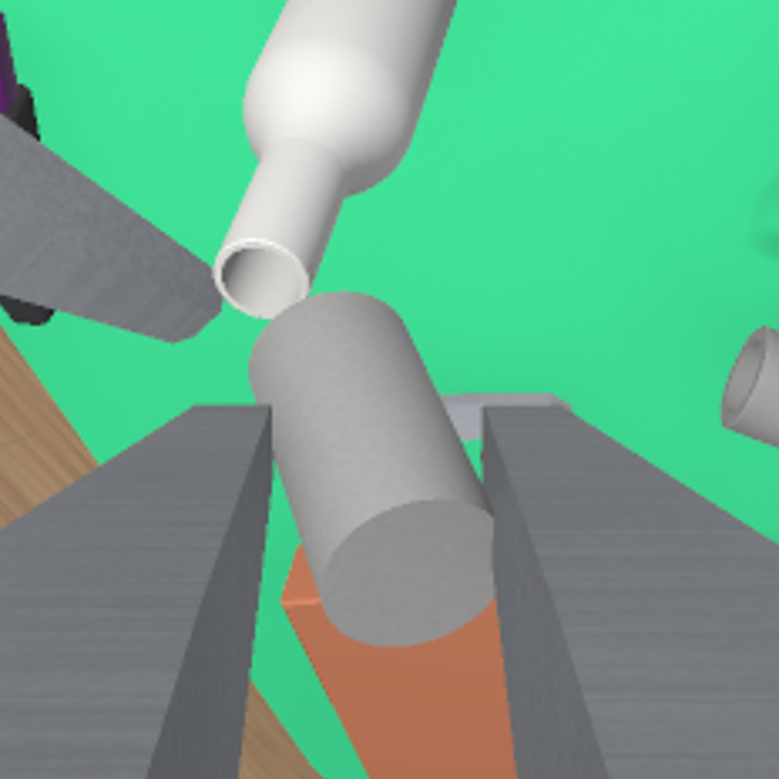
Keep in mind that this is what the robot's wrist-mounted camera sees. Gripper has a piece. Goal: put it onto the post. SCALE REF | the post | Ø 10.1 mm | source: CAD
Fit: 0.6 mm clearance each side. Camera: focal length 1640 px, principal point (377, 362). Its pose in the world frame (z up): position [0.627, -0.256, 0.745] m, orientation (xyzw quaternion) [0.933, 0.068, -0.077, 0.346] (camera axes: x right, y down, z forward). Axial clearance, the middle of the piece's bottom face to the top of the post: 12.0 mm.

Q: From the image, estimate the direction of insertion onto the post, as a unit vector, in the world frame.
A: [0.00, 0.00, -1.00]
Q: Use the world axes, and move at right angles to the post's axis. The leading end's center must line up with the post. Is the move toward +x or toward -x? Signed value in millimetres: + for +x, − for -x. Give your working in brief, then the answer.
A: Move to the right ≈ -9.0 mm, along [0.97, -0.23, 0.00]
Move away from the viewer ≈ 3.9 mm, along [-0.23, -0.97, 0.00]
x: -9.0 × 0.97 + 3.9 × -0.23 = -9.6 mm
Answer: -9.6
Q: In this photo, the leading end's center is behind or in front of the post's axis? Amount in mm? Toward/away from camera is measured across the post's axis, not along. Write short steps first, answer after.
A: Leading end at (329, 359), post at (260, 281)
Gap along the axis ≈ 12.0 mm
Pushed straight on, it lands at (355, 284)
Its miss has a component of 30.1 px toward the viewer
Scale that way ≈ 7.65 px/mm
Offset = 30.1 / 7.65 = 3.9 mm
Answer: in front, 3.9 mm
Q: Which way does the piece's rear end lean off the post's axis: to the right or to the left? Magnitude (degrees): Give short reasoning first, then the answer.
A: Leading end at (329, 359)
30 mm back along its center line: (415, 572)
If it were straight, that would be at (250, 594)
The difference has a component of 145.0 px to the right
At about 12.37 px/mm, that's 145.0 / 12.37 = 11.7 mm
Its rear end leans asin(11.7 / 30) = 23° that way, so its leading end points to the left
Answer: right, 23°
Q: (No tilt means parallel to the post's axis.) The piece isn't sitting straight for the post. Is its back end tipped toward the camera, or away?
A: Toward
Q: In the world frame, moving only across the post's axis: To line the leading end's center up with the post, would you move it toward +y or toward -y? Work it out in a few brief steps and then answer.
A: Move to the right ≈ -9.0 mm, along [0.97, -0.23, 0.00]
Move away from the viewer ≈ 3.9 mm, along [-0.23, -0.97, 0.00]
y: -9.0 × -0.23 + 3.9 × -0.97 = -1.7 mm
Answer: -y
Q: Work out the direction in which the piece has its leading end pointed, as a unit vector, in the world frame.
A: [-0.43, -0.10, -0.90]
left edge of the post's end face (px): (214, 263)
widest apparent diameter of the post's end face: 100 px
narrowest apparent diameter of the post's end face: 76 px
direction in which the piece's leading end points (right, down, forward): [-0.25, -0.57, 0.78]
